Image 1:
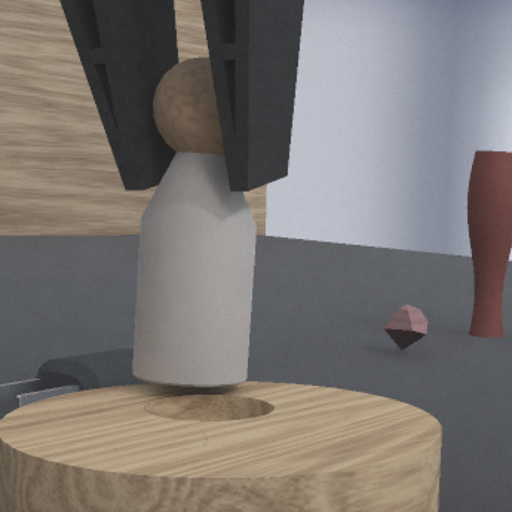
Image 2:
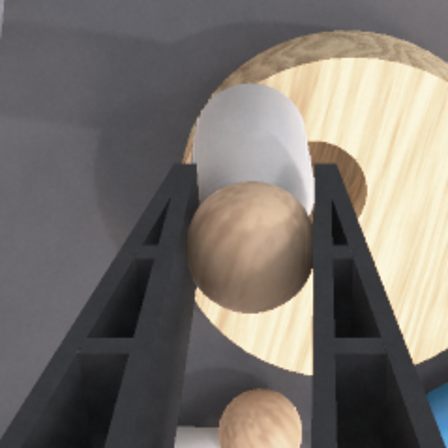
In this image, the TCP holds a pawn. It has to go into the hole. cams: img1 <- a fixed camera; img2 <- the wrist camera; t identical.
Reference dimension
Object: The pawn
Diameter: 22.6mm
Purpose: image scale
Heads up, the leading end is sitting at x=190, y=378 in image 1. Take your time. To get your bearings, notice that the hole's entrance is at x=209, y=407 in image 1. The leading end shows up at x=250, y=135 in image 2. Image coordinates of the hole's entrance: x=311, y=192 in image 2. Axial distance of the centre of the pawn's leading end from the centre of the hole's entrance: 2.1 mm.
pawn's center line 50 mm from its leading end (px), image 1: x=204, y=129
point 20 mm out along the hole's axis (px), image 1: x=211, y=301
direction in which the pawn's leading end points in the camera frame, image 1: [-0.09, 0.99, 0.11]
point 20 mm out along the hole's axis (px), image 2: x=315, y=235
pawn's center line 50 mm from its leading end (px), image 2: x=251, y=236
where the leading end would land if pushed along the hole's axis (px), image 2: x=250, y=131
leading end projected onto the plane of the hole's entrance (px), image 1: x=190, y=388
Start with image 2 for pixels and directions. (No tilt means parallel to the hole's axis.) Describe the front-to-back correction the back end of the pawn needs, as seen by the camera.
Leaning away from the camera
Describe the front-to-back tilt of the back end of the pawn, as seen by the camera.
Leaning toward the camera
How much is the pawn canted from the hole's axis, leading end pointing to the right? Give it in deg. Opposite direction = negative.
-1
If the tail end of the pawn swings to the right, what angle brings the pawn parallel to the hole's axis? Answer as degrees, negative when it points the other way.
-1
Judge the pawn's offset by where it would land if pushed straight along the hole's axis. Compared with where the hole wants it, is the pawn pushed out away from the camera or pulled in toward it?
Pulled in
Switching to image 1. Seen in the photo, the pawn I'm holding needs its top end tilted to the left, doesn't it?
Yes
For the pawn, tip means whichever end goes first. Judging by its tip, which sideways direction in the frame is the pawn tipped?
Left
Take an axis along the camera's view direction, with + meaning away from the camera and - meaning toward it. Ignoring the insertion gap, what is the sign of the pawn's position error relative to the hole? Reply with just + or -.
+
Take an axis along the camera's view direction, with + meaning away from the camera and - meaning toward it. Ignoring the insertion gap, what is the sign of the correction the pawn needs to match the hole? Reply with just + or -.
-
